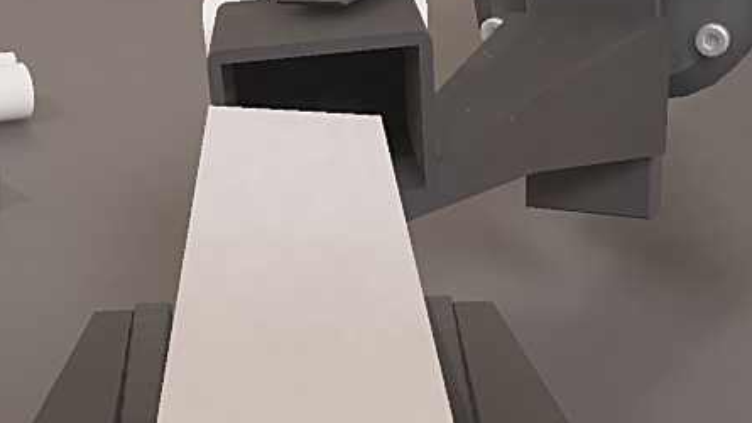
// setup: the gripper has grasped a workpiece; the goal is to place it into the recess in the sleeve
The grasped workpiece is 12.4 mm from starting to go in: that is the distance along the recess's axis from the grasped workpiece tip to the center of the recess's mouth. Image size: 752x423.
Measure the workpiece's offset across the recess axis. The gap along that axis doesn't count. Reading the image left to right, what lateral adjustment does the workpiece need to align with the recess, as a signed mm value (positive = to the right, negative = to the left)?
+3 mm
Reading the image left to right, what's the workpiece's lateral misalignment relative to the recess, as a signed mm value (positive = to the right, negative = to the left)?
-3 mm
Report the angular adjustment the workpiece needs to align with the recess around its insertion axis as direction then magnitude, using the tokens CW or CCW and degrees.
CCW 9.1
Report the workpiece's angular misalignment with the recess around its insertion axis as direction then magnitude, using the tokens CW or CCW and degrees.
CW 9.1
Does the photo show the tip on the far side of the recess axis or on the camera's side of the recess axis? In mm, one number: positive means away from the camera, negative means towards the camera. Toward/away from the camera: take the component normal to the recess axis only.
-1
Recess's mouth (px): [324, 127]
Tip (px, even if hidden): [290, 166]
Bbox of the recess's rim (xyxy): [220, 44, 425, 205]
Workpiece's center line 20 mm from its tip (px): [292, 255]
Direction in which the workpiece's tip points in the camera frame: [0.02, -0.45, 0.89]
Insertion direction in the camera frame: [0.02, -0.45, 0.89]
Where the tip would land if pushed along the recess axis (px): [289, 124]
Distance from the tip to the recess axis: 3 mm
